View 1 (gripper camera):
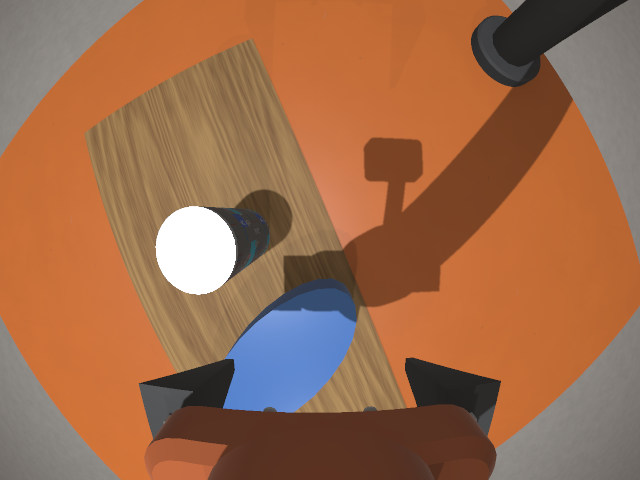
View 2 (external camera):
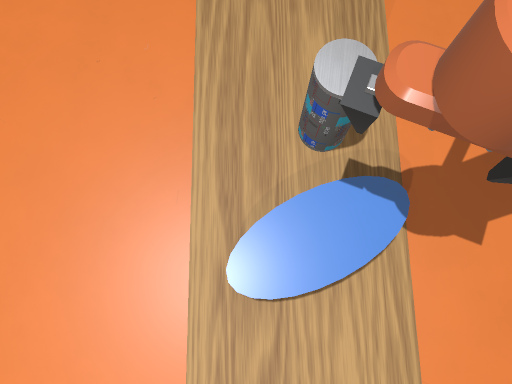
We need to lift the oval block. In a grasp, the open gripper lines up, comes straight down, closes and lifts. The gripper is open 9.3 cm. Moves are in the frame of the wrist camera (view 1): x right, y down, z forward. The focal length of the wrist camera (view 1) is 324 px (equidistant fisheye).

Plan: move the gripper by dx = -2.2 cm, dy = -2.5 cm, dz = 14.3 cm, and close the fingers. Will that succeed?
No

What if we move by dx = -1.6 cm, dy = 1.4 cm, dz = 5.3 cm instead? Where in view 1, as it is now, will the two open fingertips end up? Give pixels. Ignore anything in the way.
[231, 354] and [362, 355]

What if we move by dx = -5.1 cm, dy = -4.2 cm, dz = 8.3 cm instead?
[198, 271] and [314, 272]
